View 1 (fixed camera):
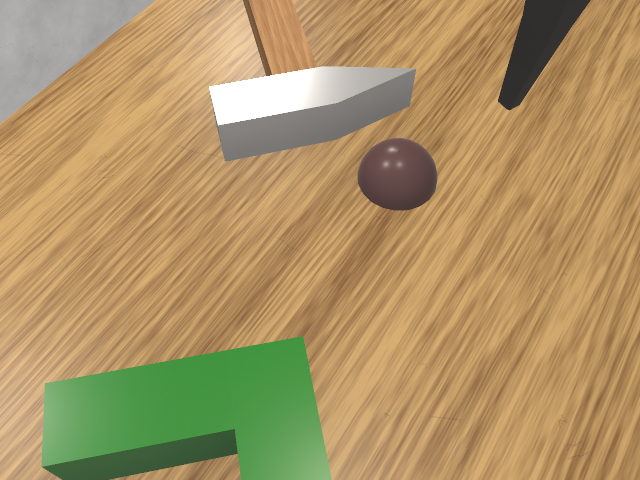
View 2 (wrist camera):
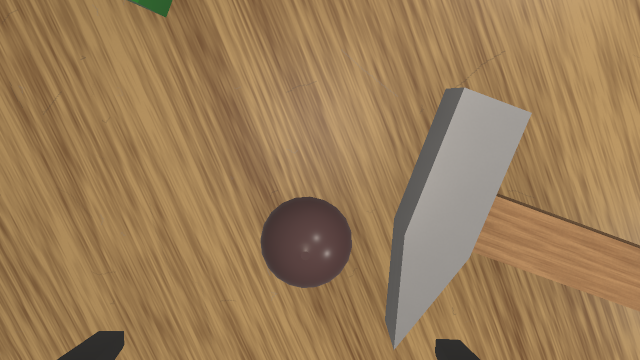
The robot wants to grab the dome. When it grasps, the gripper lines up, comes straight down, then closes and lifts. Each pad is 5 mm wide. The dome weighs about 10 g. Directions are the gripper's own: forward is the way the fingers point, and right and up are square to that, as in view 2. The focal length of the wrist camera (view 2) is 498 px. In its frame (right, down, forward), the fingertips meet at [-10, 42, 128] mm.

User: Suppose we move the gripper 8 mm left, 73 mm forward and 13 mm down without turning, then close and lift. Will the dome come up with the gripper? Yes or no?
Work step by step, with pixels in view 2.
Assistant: Open fingertips: [173, 280] and [371, 285]
Their height above the table: 19 mm
Way in: clear.
Between the pads: nothing. They close 1 mm short of it.
Answer: No

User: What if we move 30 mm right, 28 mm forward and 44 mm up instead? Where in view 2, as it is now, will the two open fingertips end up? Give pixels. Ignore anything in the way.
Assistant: [256, 158] and [525, 165]

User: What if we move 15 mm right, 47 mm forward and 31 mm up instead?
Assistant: [218, 187] and [453, 194]

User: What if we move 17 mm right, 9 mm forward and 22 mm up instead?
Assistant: [198, 245] and [497, 253]

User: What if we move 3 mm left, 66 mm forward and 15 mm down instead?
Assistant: [182, 291] and [386, 296]
